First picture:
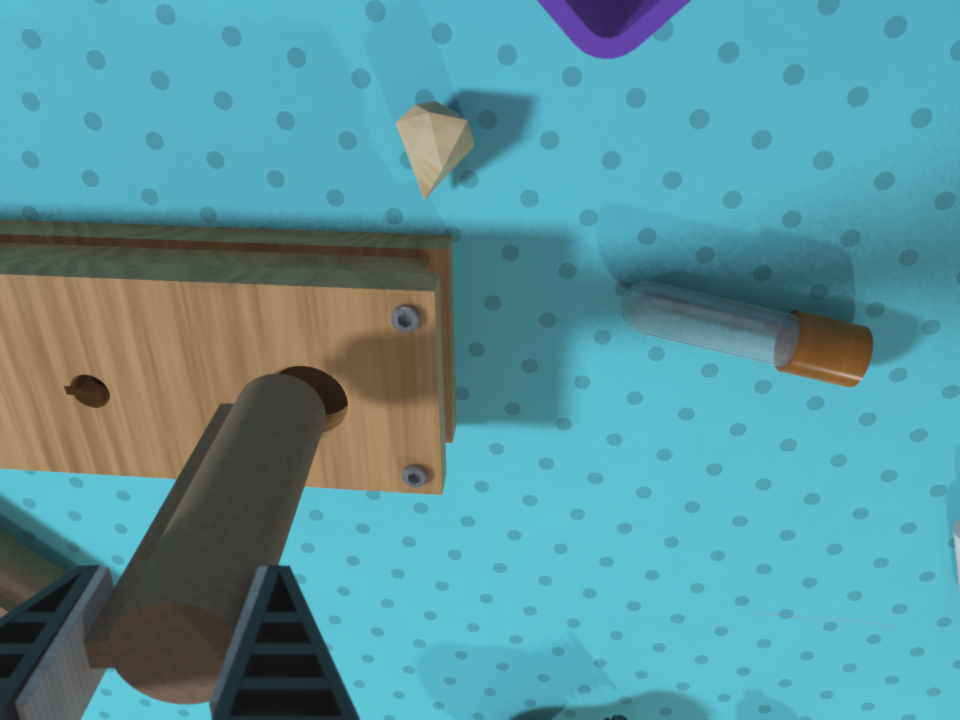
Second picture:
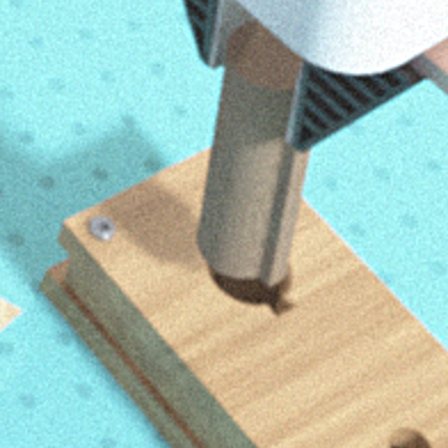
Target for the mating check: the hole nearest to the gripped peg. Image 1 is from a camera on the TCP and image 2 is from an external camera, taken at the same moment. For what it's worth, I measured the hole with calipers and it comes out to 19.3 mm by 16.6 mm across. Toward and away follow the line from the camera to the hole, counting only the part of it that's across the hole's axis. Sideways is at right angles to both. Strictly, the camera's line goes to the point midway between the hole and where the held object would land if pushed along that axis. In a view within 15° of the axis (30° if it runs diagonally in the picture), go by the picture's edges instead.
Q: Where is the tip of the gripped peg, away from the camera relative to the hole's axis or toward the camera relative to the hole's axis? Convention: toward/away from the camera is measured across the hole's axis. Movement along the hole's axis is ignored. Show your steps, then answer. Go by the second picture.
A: The second picture: leading end at [238, 243], hole at [248, 268]
The first picture: leading end at [280, 413], hole at [306, 402]
Let g be the gap along the axis, d the offset away from the second picture's camera, and s the offset to the right in the second picture
s ≈ -3.5 mm
In the second picture it looks 3.5 mm out along the axis: 0.61 g + 0.79 d = 3.5
In the first picture it looks -3.4 mm across the axis (right is positive): 0.82 d - 0.58 s = -3.4
Solving: g = 14.3 mm, d = -6.6 mm
Answer: toward
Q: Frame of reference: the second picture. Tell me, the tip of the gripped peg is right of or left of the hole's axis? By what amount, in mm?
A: left, 3.5 mm
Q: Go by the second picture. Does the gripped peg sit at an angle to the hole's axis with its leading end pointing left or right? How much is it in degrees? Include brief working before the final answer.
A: Leading end at [238, 243]
50 mm back along its center line: [266, 87]
If it were straight, that would be at [309, 92]
The difference has a component of 40.1 px left
At about 5.74 px/mm, that's 40.1 / 5.74 = 7.0 mm
Its rear end leans asin(7.0 / 50) = 8° that way, so its leading end points right
Answer: right, 8°
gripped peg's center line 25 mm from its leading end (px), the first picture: [247, 490]
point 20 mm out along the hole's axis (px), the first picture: [277, 465]
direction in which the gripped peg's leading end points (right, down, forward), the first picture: [0.00, -0.43, 0.90]
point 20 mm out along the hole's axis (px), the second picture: [274, 212]
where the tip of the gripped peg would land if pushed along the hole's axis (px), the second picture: [220, 283]
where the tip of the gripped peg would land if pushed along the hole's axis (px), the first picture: [302, 371]
